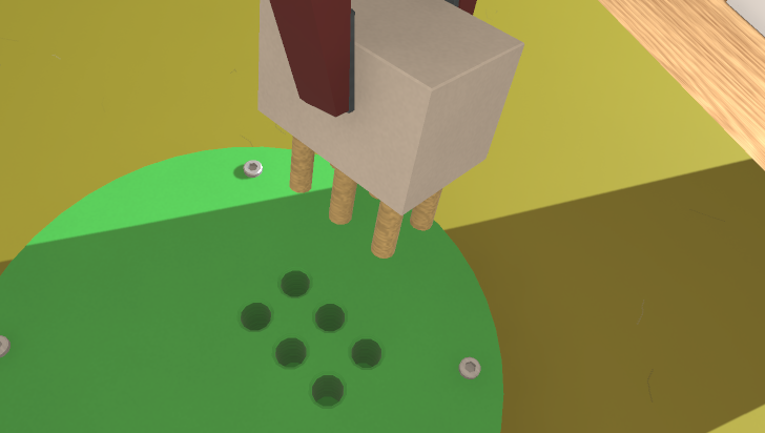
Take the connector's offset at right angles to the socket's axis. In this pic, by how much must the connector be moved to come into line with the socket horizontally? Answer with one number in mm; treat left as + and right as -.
+9.6 mm

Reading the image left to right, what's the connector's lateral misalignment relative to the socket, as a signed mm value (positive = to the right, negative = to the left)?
+9.6 mm

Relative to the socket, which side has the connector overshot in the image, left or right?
Right

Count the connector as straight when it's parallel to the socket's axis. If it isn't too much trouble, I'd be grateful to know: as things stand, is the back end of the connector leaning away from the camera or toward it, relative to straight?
Away

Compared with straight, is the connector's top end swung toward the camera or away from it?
The top end is swung away from the camera.

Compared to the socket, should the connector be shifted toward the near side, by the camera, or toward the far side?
Toward the near side, 19.4 mm.

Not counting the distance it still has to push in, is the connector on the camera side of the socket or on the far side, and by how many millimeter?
On the far side, 19.4 mm.

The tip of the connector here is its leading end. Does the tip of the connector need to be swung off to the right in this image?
Yes.

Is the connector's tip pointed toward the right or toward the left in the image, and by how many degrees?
Toward the left, 4°

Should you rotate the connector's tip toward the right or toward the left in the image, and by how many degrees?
Toward the right, 4°
